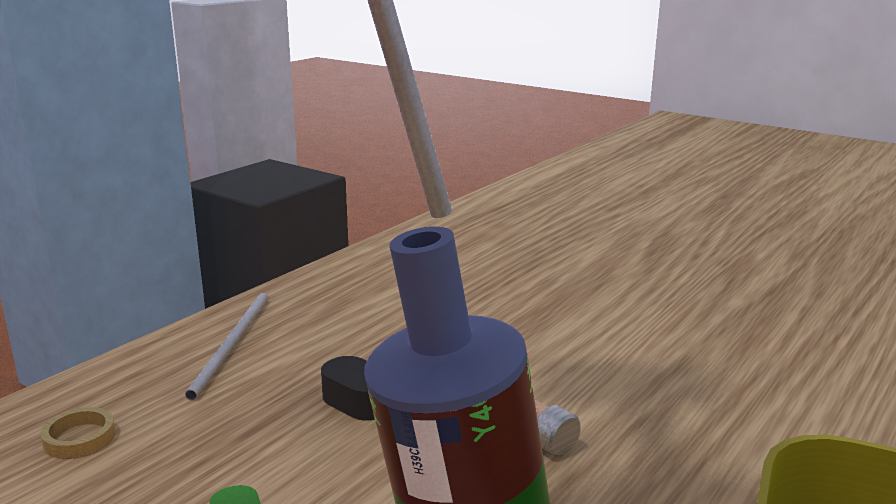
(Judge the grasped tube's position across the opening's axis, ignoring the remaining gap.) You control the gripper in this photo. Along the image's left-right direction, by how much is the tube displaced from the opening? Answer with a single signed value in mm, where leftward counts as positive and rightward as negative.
-6.5 mm
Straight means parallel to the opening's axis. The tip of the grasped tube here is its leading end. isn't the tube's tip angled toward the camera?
no
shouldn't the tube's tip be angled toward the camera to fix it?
yes
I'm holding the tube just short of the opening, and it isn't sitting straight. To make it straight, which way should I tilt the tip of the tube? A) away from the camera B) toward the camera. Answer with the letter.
B
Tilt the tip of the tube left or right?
Left
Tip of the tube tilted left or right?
Right
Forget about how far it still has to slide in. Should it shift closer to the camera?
No
